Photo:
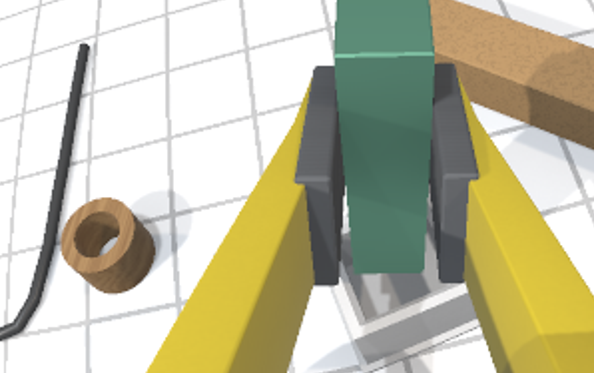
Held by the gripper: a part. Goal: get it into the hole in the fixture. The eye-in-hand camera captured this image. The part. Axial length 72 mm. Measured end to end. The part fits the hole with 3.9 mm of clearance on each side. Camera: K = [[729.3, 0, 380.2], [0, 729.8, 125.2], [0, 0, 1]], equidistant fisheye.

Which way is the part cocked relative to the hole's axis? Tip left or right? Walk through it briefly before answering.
Tip at (388,245)
50 mm back along its center line: (385,107)
If it were straight, that would be at (353,130)
The difference has a component of 37.1 px right
At about 5.18 px/mm, that's 37.1 / 5.18 = 7.2 mm
Its tail end leans asin(7.2 / 50) = 8° that way, so its tip points left
=> left

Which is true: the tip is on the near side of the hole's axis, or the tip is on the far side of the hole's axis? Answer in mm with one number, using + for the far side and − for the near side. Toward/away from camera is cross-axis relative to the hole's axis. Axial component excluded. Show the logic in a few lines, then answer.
Tip at (388,245), hole at (392,256)
Gap along the axis ≈ 2.0 mm
Pushed straight in, it lands at (389,248)
Its miss has a component of 8.9 px to the far side
Scale that way ≈ 3.57 px/mm
Offset = 8.9 / 3.57 = 2.5 mm
=> +2.5

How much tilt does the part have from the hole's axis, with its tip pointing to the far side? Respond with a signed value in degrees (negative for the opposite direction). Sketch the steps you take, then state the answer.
If it were straight, the part would be seen about 27° from end-on
It's seen about 32° from end-on
Its tail end leans 32 - 27 = 5° to the far side, so its tip points to the near side
=> -5

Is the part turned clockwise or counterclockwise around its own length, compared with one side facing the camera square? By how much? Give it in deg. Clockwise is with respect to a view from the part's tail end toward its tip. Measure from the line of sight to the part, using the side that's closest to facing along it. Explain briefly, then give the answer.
Across its tip, its midline runs from (356,245) to (420,244)
Square to the camera, that would run from (356,245) to (420,244)
So it's rolled about 0°
=> 0°

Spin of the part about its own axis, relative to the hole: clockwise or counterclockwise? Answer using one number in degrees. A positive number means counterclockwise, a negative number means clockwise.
-20

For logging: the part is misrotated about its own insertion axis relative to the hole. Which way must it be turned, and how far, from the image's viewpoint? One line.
counterclockwise 20 degrees

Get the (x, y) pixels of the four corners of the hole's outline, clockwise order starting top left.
(331,235), (419,199), (458,278), (364,317)

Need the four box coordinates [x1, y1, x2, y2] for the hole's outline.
[331, 199, 458, 317]

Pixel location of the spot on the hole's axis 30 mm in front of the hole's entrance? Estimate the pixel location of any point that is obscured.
(375,197)

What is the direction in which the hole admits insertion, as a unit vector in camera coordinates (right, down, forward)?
[0.14, 0.57, 0.81]

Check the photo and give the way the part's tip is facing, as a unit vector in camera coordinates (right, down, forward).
[0.02, 0.67, 0.75]
